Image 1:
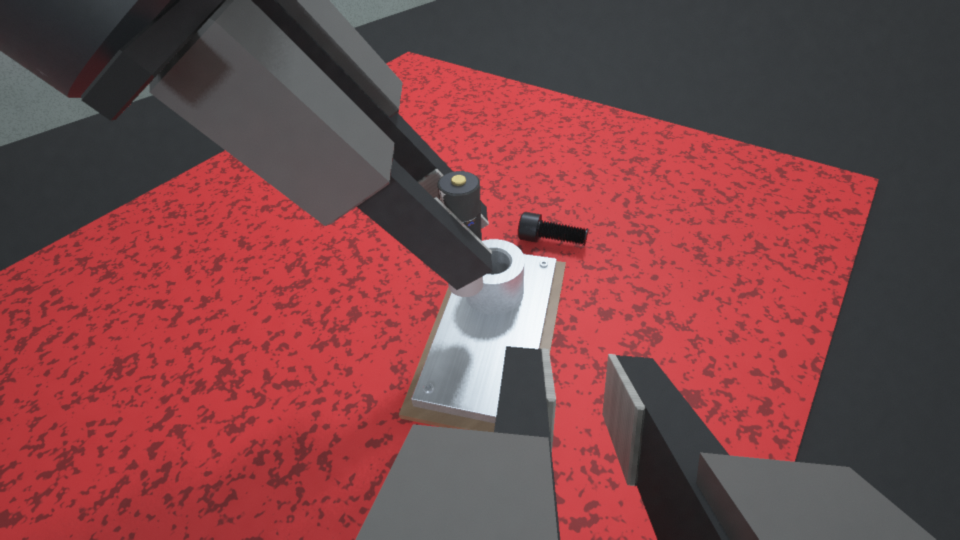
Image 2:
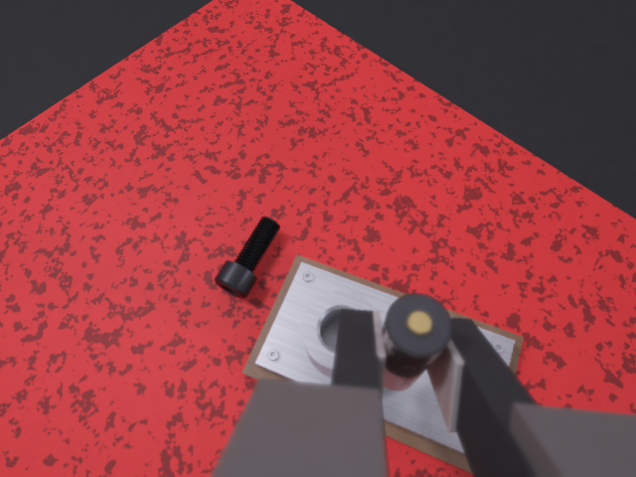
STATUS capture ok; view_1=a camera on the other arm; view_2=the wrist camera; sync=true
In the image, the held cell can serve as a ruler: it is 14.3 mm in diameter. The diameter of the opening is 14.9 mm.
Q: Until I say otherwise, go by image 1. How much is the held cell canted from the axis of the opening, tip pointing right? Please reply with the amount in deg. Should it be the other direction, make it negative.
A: -1.3

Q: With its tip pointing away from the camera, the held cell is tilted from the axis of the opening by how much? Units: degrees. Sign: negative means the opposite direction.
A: -0.8

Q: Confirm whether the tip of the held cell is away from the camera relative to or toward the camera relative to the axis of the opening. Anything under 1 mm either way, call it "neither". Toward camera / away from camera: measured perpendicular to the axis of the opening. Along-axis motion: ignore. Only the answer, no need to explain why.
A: Toward

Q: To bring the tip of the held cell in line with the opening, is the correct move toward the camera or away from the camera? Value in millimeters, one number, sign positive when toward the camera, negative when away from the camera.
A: -18

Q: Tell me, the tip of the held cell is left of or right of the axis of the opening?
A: Left

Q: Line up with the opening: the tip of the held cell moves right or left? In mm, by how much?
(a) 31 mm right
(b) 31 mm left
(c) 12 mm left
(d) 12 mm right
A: d

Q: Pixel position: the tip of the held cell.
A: (465, 284)

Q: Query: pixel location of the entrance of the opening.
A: (493, 260)

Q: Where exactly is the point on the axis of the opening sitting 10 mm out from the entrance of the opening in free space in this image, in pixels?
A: (492, 244)

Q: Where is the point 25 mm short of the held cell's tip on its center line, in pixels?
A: (462, 238)

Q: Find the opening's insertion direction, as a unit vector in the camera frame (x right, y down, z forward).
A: [0.05, 0.70, 0.71]

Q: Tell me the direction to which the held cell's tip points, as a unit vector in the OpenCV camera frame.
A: [0.03, 0.71, 0.70]

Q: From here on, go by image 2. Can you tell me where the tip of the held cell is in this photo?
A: (395, 367)

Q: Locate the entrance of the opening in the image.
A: (341, 329)

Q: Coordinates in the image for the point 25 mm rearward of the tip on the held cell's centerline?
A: (405, 349)

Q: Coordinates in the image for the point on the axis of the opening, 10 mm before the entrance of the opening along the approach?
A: (341, 321)

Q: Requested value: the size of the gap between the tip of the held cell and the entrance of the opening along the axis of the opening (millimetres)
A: 5

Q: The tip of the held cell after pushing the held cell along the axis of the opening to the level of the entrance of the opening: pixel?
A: (393, 370)

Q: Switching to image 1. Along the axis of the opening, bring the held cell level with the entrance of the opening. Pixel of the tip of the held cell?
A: (466, 293)
